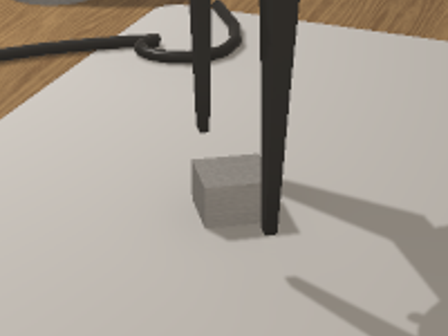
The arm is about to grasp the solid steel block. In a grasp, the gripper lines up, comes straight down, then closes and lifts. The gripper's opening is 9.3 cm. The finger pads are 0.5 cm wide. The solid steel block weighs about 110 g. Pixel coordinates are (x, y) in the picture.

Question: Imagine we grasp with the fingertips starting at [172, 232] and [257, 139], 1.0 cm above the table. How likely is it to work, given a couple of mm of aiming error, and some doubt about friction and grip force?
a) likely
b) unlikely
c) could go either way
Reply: c
